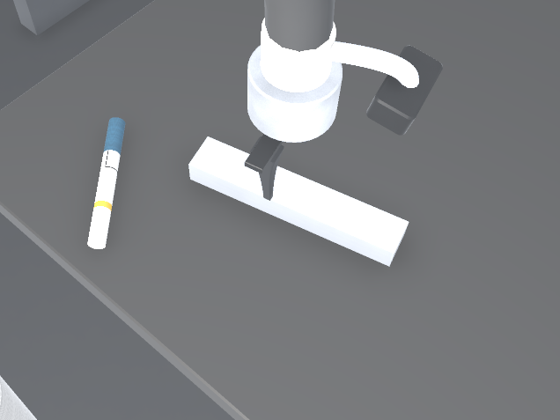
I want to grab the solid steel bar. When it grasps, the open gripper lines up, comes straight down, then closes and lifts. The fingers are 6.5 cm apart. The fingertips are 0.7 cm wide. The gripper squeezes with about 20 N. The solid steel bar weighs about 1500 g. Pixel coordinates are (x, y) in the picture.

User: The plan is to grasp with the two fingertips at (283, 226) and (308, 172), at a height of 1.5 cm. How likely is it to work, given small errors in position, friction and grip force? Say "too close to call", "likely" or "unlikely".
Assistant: too close to call
